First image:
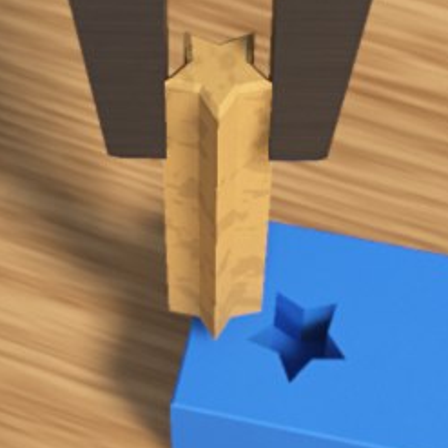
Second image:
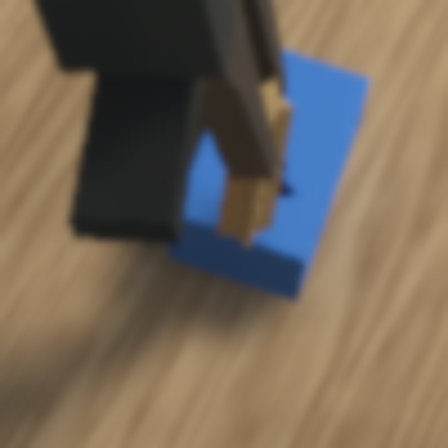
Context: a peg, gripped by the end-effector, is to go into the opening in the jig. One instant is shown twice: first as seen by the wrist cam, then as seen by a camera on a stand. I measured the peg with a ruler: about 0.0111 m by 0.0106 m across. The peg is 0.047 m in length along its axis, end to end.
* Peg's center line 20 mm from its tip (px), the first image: (216, 215)
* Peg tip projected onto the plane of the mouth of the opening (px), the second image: (241, 227)
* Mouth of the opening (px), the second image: (267, 183)

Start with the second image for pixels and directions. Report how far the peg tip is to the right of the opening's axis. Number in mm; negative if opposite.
-3.6

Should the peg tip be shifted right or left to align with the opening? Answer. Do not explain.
Right
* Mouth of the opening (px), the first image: (299, 335)
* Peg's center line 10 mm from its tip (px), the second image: (246, 199)
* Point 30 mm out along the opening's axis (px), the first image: (316, 205)
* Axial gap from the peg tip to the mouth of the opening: 1.5 mm
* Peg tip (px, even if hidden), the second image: (242, 224)

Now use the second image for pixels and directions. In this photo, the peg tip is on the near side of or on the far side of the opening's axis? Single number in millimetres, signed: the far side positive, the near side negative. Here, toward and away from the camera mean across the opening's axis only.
-10.4

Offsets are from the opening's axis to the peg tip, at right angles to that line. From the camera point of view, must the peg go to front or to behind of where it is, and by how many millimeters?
To behind, 10.4 mm
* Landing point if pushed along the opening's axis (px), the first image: (215, 305)
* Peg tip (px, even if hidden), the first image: (215, 299)

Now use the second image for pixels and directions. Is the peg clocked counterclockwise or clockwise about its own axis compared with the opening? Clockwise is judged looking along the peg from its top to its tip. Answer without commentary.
Counterclockwise
